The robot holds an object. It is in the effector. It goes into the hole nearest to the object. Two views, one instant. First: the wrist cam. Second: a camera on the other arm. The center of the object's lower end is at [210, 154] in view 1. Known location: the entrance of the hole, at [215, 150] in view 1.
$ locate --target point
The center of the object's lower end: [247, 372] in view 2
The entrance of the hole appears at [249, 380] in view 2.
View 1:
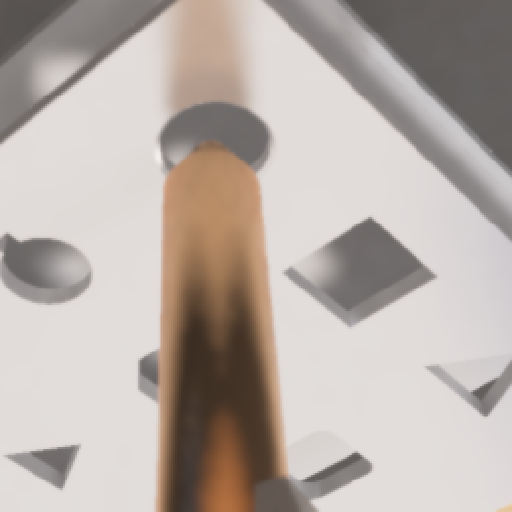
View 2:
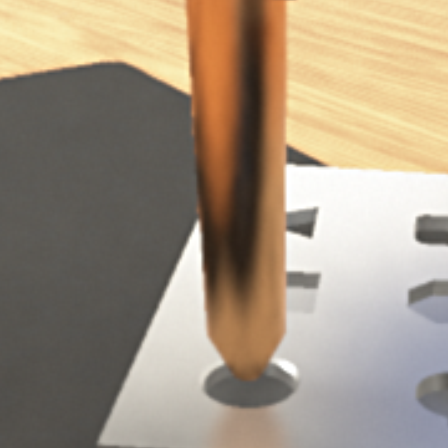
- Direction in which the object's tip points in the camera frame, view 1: [0.01, -0.54, 0.84]
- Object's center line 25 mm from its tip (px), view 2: [243, 232]
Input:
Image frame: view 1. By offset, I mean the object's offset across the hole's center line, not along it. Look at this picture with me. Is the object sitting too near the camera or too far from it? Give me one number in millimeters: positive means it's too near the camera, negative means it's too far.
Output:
+1 mm
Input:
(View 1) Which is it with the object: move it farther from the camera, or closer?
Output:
Move it farther from the camera, 1 mm.
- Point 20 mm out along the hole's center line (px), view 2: [247, 273]
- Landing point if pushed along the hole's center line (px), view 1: [210, 144]
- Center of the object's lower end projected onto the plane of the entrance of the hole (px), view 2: [247, 383]
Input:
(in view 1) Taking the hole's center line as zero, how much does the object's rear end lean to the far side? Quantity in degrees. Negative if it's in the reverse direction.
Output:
0
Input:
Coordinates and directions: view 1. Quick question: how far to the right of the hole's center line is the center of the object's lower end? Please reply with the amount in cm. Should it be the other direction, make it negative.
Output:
-0.1
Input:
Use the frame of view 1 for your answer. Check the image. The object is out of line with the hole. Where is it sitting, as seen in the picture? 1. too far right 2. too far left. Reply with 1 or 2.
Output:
2
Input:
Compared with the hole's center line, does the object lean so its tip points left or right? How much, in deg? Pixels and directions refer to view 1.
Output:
0 degrees
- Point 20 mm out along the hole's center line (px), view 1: [219, 246]
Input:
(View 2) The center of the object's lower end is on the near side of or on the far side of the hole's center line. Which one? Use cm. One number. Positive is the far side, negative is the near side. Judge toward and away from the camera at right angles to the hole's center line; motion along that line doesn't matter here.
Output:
-0.1
